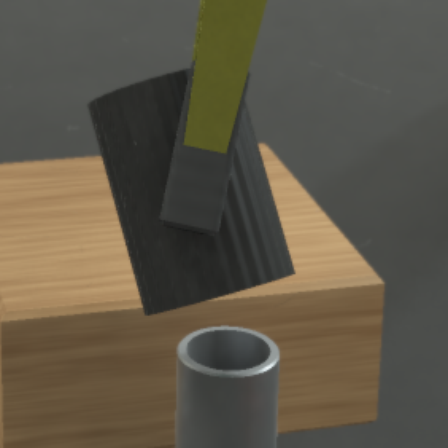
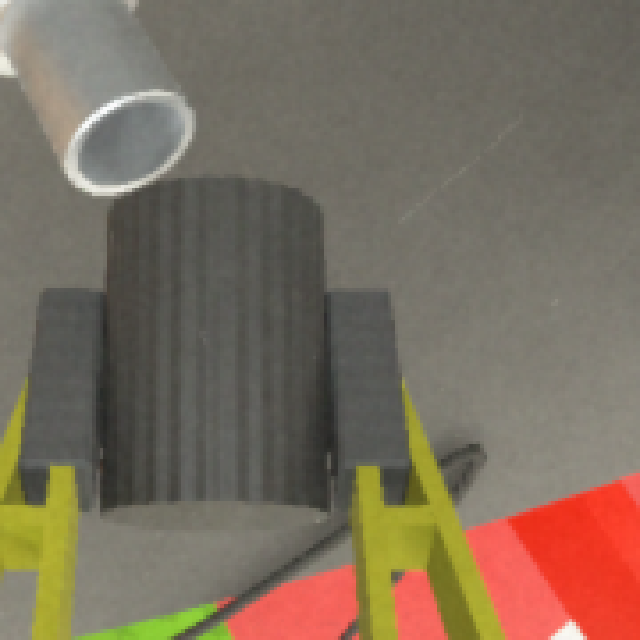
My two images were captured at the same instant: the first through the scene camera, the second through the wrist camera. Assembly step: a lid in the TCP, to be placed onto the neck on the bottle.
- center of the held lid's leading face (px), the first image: (220, 294)
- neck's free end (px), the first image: (228, 349)
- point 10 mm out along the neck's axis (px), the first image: (230, 278)
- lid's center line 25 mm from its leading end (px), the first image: (166, 101)
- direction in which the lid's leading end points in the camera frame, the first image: [0.27, 0.95, -0.15]
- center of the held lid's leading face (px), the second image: (215, 216)
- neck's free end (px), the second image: (131, 146)
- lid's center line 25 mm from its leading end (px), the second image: (214, 491)
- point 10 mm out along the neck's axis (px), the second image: (176, 224)
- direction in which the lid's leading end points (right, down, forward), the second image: [0.00, -0.90, 0.43]
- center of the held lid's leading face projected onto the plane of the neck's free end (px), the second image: (170, 141)
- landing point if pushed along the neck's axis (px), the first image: (218, 364)

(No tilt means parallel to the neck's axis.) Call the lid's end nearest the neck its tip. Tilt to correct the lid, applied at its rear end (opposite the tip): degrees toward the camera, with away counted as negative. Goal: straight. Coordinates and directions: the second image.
9°

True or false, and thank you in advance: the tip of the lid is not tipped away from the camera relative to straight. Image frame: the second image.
True

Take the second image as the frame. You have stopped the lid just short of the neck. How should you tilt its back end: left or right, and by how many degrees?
Right, 29°

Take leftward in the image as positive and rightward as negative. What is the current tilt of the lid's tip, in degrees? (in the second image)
-29°
